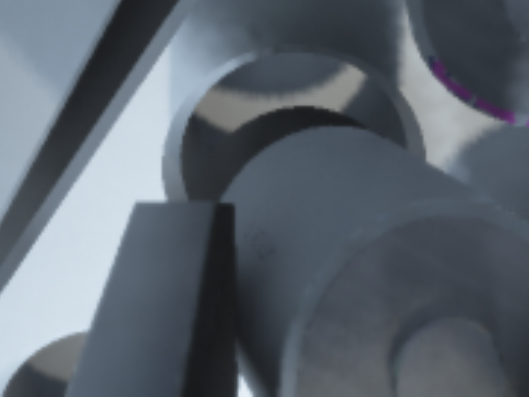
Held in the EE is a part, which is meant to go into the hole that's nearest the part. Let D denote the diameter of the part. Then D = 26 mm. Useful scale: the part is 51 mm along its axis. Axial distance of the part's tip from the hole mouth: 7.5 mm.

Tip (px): [297, 224]
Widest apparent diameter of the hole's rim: 231 px
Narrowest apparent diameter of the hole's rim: 209 px
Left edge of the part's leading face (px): [182, 234]
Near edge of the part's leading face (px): [288, 106]
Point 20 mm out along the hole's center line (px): [294, 272]
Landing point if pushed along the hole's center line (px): [297, 187]
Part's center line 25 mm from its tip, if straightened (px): [297, 380]
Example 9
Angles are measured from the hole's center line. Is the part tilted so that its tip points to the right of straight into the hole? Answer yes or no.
no
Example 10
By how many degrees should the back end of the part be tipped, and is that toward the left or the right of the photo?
13.0°, toward the left.
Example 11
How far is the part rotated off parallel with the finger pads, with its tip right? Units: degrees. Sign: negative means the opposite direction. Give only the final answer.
-16.3
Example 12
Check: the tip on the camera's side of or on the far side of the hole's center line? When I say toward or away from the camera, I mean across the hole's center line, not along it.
Far side
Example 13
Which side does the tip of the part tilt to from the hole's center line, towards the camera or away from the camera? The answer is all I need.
Away
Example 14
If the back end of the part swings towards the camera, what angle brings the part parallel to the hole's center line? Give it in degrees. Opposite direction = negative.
-19.8
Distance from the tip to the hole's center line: 2.7 mm
